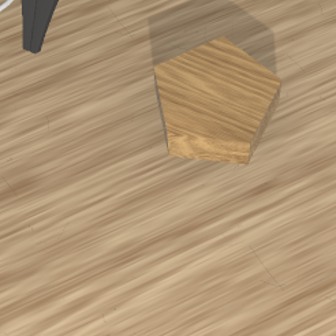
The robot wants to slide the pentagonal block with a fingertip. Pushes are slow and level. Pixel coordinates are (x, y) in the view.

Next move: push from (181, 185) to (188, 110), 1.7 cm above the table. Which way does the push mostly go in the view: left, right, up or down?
up

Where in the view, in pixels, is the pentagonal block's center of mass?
(214, 102)

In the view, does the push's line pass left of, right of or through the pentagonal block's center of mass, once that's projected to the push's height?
Left of it

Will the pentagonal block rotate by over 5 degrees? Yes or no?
Yes
